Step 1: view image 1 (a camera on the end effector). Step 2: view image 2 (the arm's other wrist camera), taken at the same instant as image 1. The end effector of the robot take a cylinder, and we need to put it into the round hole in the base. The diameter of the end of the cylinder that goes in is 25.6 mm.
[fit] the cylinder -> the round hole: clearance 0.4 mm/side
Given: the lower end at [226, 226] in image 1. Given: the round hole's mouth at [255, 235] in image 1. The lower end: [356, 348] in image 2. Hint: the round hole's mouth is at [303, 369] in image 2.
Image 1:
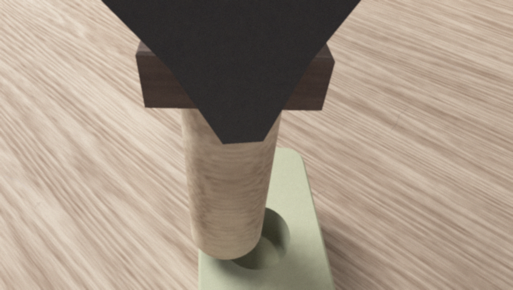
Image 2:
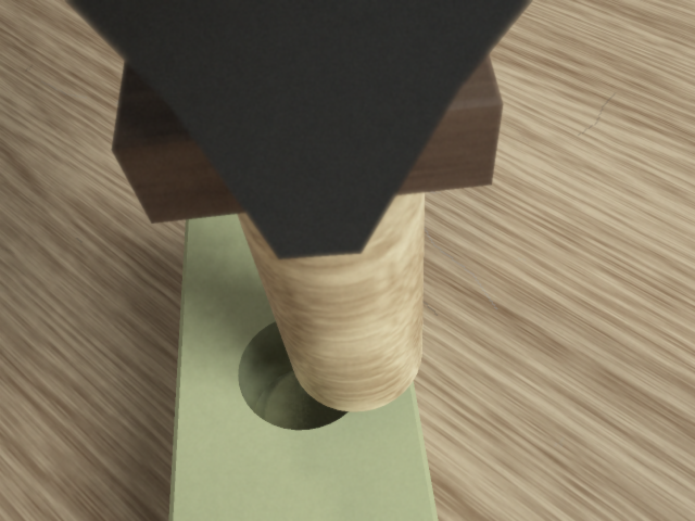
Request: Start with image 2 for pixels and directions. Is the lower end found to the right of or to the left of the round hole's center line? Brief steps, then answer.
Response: Lower end at [356, 348], round hole at [303, 369]
Gap along the axis ≈ 7.4 mm
Pushed straight in, it lands at [356, 367]
Its miss has a component of 53.2 px to the right
Scale that way ≈ 4.93 px/mm
Offset = 53.2 / 4.93 = 10.8 mm
Final answer: right

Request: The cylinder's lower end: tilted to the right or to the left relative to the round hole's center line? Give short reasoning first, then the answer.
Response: Lower end at [356, 348]
30 mm back along its center line: [342, 266]
If it were straight, that would be at [354, 253]
The difference has a component of 13.2 px to the left
At about 6.26 px/mm, that's 13.2 / 6.26 = 2.1 mm
Its tail end leans asin(2.1 / 30) = 4° that way, so its lower end points to the right
Final answer: right

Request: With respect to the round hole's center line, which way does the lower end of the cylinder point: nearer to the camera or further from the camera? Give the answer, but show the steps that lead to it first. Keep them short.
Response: If it were straight, the cylinder would be seen about 31° from end-on
It's seen about 26° from end-on
Its tail end leans 31 - 26 = 5° nearer to the camera, so its lower end points further from the camera
Final answer: further
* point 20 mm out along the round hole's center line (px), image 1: [256, 208]
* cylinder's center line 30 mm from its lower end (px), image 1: [228, 173]
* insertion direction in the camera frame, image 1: [-0.02, 0.66, 0.76]
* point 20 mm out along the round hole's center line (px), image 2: [295, 314]
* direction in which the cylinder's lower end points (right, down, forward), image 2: [0.08, 0.54, 0.84]
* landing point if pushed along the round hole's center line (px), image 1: [227, 235]

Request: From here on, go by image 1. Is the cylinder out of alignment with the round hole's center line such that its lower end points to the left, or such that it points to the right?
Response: left
